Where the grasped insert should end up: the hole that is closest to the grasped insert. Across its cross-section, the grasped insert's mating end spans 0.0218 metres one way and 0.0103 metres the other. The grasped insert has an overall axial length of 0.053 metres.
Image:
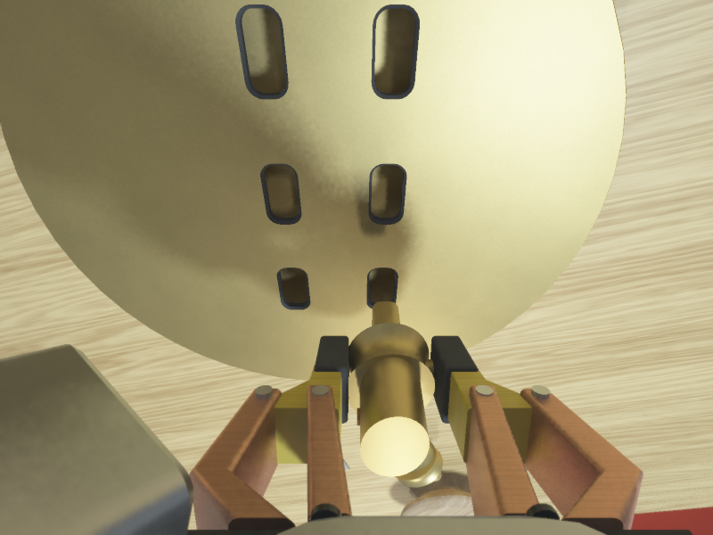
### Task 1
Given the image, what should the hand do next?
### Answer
It's lined up and straight, so slide it straight in.
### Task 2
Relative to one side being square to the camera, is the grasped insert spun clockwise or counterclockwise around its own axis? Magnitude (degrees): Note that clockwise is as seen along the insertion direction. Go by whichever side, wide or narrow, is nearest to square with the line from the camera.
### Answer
Clockwise, 6 deg
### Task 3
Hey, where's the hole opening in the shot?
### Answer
(382,289)
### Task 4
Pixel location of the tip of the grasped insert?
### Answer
(384,320)
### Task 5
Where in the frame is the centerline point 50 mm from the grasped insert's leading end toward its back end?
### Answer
(393,438)
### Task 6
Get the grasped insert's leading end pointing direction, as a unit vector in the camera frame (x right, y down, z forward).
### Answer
[0.00, -0.62, 0.79]
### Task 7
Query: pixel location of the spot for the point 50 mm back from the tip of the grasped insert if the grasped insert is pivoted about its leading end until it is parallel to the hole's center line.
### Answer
(393,438)
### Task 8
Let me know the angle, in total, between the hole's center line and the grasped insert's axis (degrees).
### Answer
0 deg
